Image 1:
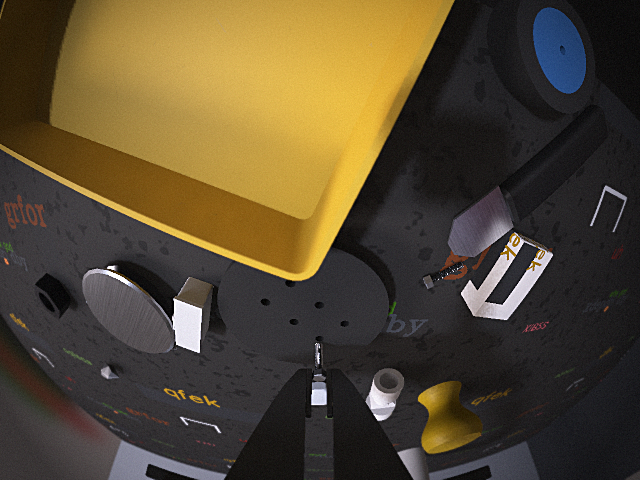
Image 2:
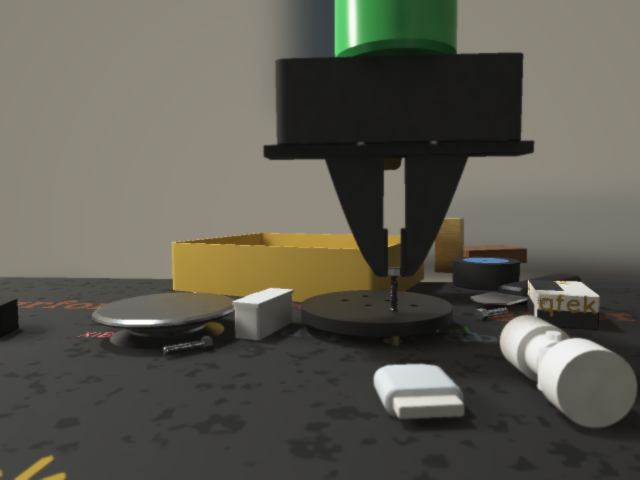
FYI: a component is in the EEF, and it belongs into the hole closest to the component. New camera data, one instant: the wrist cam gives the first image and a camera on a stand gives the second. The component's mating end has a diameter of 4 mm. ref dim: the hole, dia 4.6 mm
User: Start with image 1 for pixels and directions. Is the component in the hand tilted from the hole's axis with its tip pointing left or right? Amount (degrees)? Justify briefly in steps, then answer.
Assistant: Tip at (318,344)
20 mm back along its center line: (319,376)
If it were straight, that would be at (318,377)
The difference has a component of 0.7 px right
At about 2.12 px/mm, that's 0.7 / 2.12 = 0.3 mm
Its tail end leans asin(0.3 / 20) = 1° that way, so its tip points left
So: Left, 1°
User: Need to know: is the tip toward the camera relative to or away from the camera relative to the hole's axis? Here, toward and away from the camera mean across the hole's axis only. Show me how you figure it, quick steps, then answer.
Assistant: Image 1: tip at (318,344), hole at (319,338)
Image 2: tip at (394,309), hole at (394,310)
Let g be the gap along the axis, d the offset away from image 1's camera, and s the offset to the right in image 1
s ≈ -0.5 mm
In image 1 it looks 3.4 mm out along the axis: 0.78 g + 0.62 d = 3.4
In image 2 it looks 0.4 mm out along the axis: 0.97 g - 0.22 d + 0.03 s = 0.4
Solving: g = 1.3 mm, d = 3.8 mm
So: Away
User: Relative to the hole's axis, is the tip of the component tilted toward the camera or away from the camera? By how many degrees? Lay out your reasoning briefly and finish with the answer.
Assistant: Tip at (318,344)
20 mm back along its center line: (319,376)
If it were straight, that would be at (318,377)
The difference has a component of 1.0 px toward the camera
At about 1.01 px/mm, that's 1.0 / 1.01 = 1.0 mm
Its tail end leans asin(1.0 / 20) = 3° that way, so its tip points away from the camera
So: Away, 3°
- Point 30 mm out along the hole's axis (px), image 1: (319,389)
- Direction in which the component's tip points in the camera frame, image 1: [-0.01, -0.43, 0.90]
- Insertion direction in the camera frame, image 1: [0.00, -0.48, 0.88]
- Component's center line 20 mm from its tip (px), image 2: (394,270)
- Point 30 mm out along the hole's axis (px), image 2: (394,252)
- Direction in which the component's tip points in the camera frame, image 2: [-0.01, 1.00, 0.02]
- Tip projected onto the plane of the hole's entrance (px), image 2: (394,312)
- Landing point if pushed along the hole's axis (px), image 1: (318,343)
